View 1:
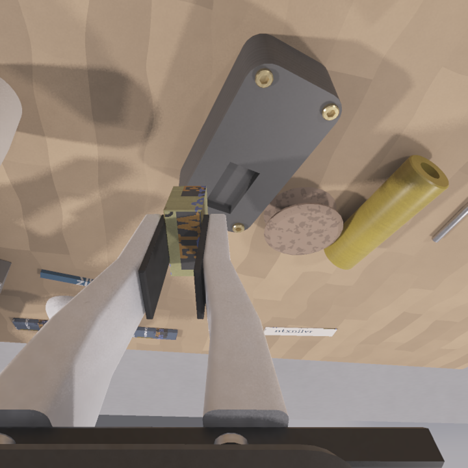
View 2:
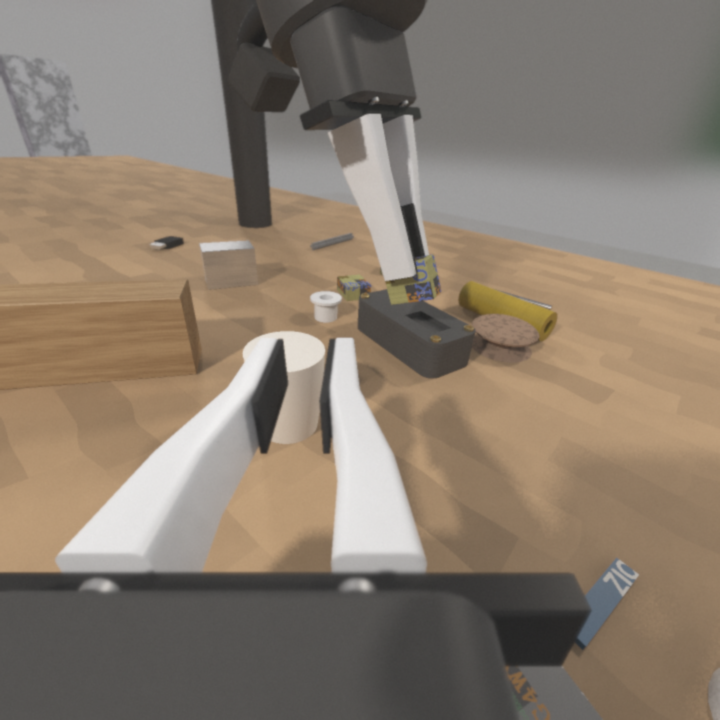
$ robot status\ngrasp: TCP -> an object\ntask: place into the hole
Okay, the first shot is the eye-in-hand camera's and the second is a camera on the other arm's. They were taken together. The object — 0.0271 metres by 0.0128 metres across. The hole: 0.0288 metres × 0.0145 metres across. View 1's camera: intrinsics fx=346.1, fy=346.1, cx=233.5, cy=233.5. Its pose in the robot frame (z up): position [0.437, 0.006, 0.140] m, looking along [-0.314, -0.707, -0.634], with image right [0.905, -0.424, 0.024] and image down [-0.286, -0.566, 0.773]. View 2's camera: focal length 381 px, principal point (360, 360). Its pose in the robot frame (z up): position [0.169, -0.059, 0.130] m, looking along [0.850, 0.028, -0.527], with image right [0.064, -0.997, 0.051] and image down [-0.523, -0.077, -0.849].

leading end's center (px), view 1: (192, 216)
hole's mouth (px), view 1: (230, 190)
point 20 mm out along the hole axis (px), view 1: (231, 223)
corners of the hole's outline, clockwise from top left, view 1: (230, 161), (260, 173), (230, 214), (203, 205)
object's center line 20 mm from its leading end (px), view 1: (186, 242)
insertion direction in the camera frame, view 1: [-0.02, -0.77, 0.63]
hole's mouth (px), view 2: (427, 321)
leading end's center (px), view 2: (416, 298)
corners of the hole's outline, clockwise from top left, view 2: (404, 315), (420, 310), (451, 327), (434, 333)
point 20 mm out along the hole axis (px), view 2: (432, 292)
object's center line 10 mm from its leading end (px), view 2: (412, 282)
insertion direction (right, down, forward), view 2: [-0.05, 0.85, 0.53]
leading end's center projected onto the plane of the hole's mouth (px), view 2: (412, 328)
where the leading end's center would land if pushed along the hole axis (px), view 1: (194, 183)
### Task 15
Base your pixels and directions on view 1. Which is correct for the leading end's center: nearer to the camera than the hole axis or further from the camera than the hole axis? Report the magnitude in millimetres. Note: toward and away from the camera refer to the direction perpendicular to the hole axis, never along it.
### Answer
nearer, 3.3 mm
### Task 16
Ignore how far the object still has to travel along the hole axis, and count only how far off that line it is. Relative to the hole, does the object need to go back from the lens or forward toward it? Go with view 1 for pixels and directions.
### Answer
Back from the lens, 3.3 mm.
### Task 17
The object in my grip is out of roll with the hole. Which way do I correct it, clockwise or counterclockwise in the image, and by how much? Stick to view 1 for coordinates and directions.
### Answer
Clockwise, by 27°.
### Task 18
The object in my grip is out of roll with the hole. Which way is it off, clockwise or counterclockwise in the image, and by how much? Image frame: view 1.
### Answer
Counterclockwise, by 27°.
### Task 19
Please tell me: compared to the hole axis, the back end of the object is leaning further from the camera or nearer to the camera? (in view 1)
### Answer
nearer
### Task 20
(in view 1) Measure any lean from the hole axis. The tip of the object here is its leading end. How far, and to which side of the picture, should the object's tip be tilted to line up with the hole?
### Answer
3° to the left
